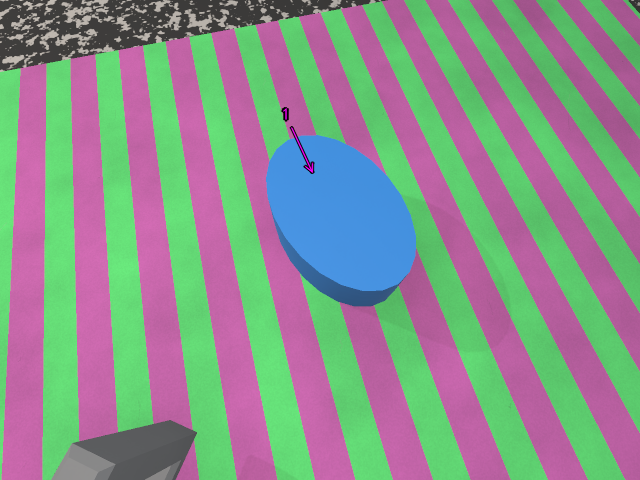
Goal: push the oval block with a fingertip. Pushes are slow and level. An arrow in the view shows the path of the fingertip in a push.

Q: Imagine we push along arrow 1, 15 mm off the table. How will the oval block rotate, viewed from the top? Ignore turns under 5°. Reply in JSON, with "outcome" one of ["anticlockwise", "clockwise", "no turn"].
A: {"outcome": "no turn"}
